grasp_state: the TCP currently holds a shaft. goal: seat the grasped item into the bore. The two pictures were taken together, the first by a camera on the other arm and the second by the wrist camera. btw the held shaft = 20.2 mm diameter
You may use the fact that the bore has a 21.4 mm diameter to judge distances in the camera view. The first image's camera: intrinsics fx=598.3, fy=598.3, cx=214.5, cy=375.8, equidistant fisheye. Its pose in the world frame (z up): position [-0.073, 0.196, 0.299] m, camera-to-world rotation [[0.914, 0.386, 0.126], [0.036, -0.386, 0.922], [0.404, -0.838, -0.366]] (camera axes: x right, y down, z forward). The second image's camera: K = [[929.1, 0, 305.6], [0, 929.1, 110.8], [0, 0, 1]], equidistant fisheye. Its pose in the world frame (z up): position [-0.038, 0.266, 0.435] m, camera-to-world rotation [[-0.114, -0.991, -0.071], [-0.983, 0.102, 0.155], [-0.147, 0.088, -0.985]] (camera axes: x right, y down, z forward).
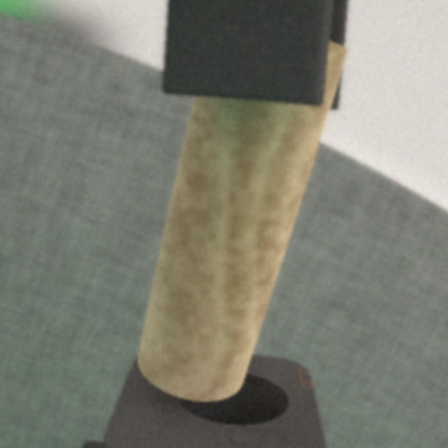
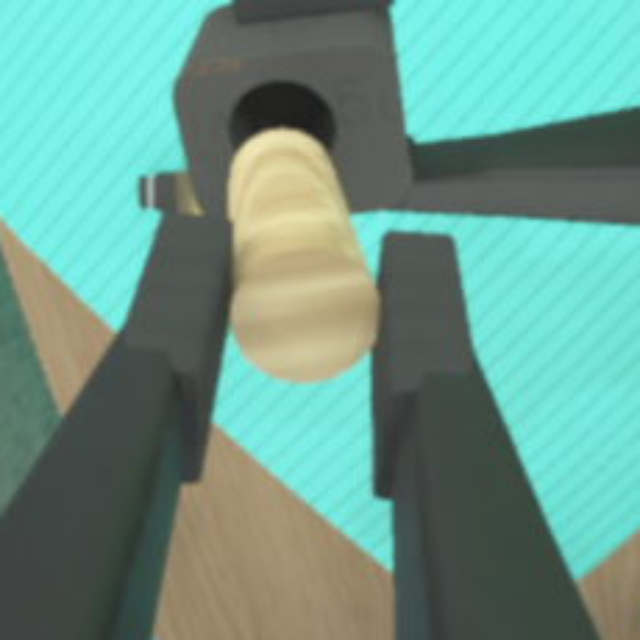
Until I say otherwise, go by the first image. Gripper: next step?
Swing the shaft's tail end 10° left and 9° away from the camera, pivoting on its tip. Move the shaft 8.3 mm right and 1.3 mm toward the camera. Then push it straight in.
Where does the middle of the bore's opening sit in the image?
(233, 396)
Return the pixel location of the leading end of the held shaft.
(190, 366)
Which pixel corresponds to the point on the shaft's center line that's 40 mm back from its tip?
(245, 162)
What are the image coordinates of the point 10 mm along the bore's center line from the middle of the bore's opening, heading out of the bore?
(237, 347)
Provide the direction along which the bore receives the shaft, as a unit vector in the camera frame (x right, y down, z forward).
[-0.07, 0.90, 0.44]
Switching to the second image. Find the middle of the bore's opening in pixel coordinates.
(282, 130)
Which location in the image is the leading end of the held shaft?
(281, 179)
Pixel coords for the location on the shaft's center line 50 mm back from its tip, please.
(299, 282)
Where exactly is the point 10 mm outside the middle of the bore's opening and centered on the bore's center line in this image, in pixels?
(278, 153)
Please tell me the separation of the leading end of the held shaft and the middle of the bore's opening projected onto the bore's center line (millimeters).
4.9 mm
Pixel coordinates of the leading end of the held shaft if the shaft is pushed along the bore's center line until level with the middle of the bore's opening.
(283, 168)
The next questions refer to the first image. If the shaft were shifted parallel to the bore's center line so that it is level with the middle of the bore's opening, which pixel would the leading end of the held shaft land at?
(189, 389)
